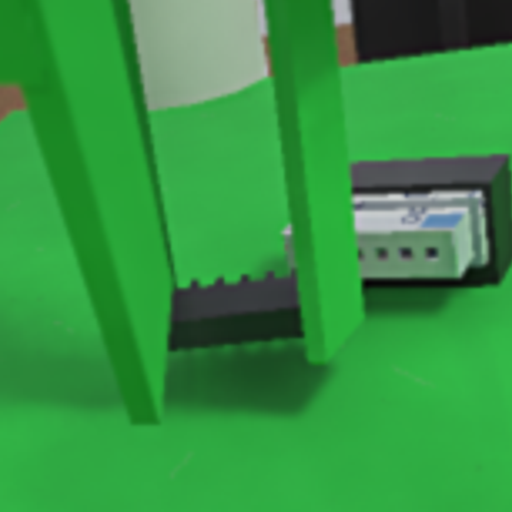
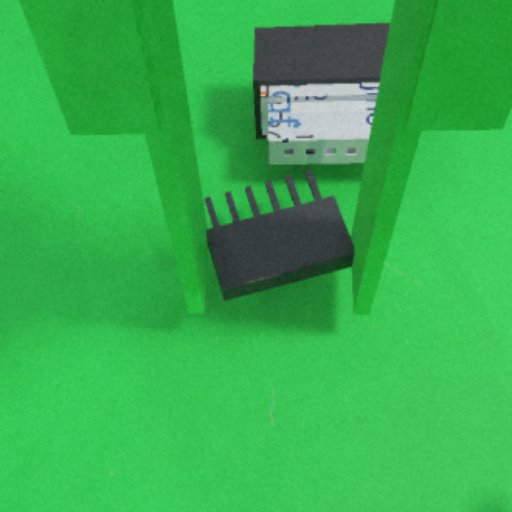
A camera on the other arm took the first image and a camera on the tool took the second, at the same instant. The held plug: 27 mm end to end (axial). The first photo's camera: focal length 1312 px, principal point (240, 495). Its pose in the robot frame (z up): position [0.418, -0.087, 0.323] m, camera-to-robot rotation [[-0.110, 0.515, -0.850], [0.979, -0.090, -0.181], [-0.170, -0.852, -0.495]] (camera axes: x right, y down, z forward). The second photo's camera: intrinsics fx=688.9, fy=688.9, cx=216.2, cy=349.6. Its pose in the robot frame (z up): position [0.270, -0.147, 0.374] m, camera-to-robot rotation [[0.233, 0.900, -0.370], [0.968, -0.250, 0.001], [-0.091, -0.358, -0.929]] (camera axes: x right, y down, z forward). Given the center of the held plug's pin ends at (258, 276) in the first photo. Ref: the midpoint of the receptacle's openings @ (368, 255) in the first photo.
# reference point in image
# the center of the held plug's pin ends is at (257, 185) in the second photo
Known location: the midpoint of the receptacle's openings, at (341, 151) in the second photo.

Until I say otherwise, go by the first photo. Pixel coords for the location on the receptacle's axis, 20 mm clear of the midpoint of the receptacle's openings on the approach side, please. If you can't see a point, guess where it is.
(336, 295)

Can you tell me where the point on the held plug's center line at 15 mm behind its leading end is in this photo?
(251, 304)

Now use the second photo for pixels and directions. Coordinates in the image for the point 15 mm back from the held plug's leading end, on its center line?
(275, 236)

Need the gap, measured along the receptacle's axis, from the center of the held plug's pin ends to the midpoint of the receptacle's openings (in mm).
9

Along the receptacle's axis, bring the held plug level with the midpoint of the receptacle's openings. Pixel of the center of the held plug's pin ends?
(258, 154)

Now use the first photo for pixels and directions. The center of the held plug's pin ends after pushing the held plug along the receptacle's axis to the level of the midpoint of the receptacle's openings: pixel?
(274, 258)

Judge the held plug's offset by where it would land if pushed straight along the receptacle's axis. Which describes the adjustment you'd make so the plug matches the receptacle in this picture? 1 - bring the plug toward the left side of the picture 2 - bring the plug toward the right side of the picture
2

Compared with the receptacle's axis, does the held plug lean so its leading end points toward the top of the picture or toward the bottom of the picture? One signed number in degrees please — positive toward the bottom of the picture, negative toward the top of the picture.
4

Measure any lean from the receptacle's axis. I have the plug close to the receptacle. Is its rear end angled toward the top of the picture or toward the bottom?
Top

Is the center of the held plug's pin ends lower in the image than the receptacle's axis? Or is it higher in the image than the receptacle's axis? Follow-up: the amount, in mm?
4 mm lower

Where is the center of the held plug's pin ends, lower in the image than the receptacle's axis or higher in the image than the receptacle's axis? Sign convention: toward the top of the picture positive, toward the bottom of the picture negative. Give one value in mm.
-4

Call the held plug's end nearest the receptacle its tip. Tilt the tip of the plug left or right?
Right

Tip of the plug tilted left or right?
Left

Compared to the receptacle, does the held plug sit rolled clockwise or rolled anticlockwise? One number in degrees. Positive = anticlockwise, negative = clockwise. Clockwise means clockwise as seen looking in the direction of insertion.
-1
